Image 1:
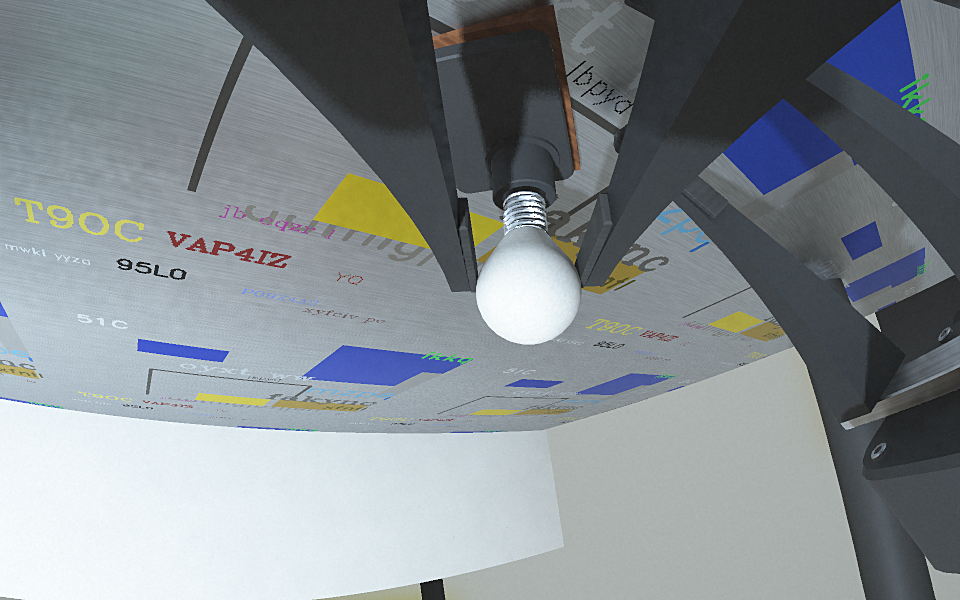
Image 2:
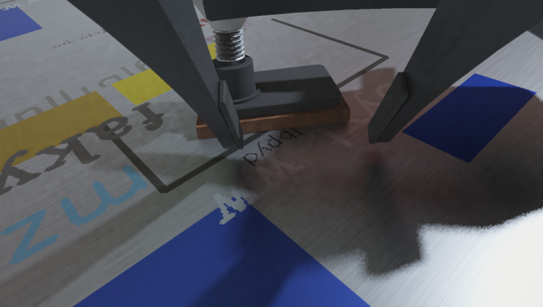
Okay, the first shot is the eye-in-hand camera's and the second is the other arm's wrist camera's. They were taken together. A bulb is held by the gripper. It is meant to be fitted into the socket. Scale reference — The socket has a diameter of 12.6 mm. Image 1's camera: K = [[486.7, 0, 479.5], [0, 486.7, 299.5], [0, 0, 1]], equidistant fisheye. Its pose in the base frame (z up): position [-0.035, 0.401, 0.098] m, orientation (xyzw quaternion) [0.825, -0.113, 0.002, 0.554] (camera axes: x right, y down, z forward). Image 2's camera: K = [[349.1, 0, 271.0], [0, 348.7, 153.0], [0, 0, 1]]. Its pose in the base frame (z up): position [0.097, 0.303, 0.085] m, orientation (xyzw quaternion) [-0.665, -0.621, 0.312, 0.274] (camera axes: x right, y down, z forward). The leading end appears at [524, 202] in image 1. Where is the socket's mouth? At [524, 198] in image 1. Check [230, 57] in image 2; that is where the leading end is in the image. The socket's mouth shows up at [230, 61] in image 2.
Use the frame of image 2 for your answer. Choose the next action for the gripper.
Tilt the bulb's tail end 4° left, pivoting on its leading end. Then slide it straight in.
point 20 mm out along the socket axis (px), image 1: [528, 263]
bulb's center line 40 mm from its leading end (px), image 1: [530, 338]
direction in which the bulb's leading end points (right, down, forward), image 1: [0.00, -0.91, 0.42]
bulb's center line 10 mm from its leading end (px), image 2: [228, 32]
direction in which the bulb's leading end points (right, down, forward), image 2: [0.02, 0.83, 0.56]
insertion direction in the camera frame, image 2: [0.09, 0.82, 0.56]
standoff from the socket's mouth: 1.4 mm
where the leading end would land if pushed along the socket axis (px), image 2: [230, 60]
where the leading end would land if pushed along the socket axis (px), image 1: [523, 198]
